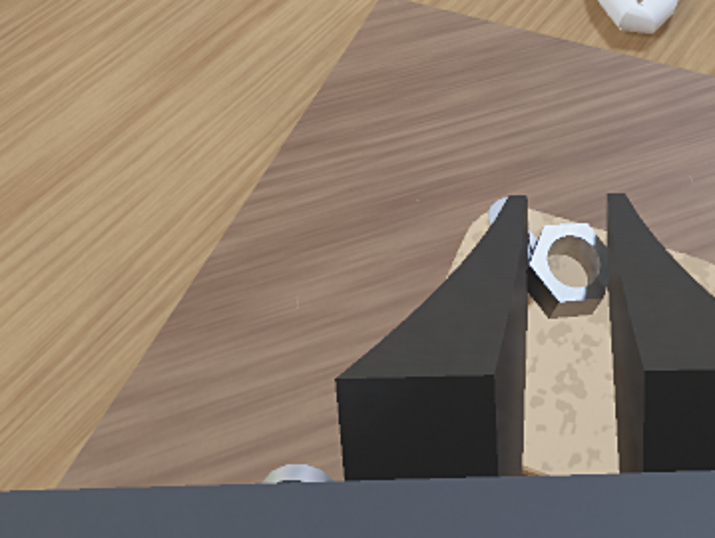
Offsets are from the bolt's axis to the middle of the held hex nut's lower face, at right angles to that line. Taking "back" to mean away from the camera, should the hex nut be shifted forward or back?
back

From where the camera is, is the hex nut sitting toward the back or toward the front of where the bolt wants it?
front

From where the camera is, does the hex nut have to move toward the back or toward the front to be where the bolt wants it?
back

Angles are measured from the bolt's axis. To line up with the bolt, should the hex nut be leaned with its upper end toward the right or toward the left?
Its upper end should be leaned toward the left.

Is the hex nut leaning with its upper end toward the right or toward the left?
Its upper end is leaning toward the right.

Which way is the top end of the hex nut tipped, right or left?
It's tipped right.

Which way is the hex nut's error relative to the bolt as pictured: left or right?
Right
